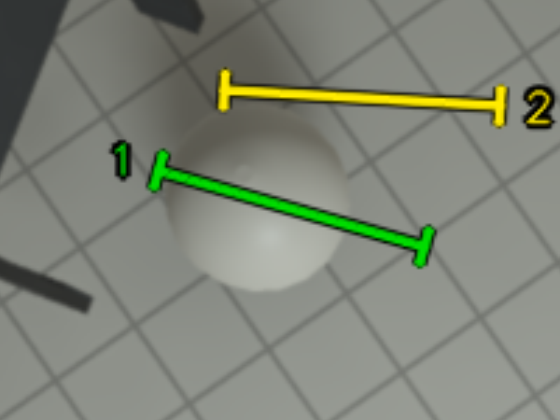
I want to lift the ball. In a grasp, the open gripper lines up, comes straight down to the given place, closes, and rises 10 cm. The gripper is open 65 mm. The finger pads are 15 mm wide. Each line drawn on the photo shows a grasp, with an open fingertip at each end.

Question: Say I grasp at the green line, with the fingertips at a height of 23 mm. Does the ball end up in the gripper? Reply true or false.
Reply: true
